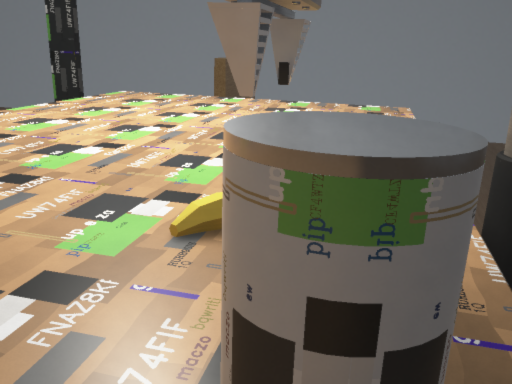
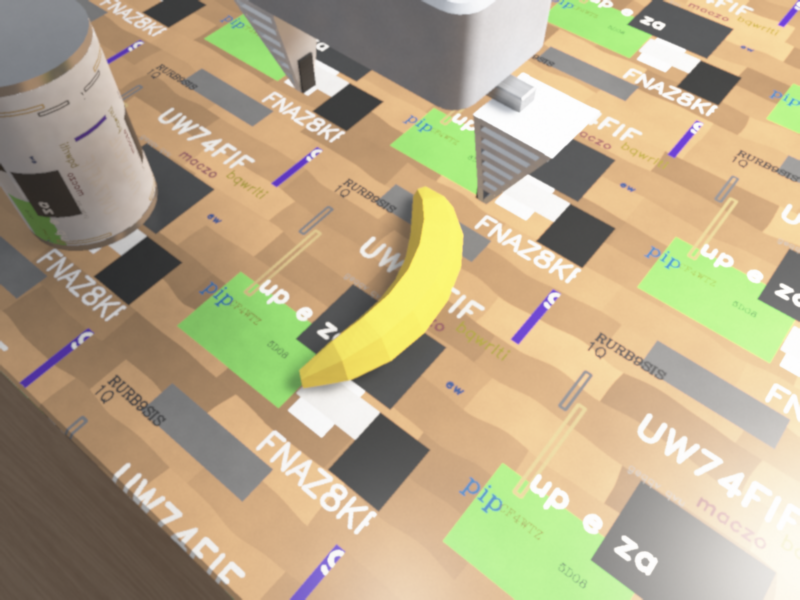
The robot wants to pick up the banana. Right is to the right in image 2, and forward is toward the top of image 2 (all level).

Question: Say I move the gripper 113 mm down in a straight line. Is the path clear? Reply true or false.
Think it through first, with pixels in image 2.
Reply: Path of the gripper's tip: [390, 138] to [392, 295]
Height above the table: 104 mm to -8 mm
After 105 mm, a finger hits the table at [467, 331].
Answer: false
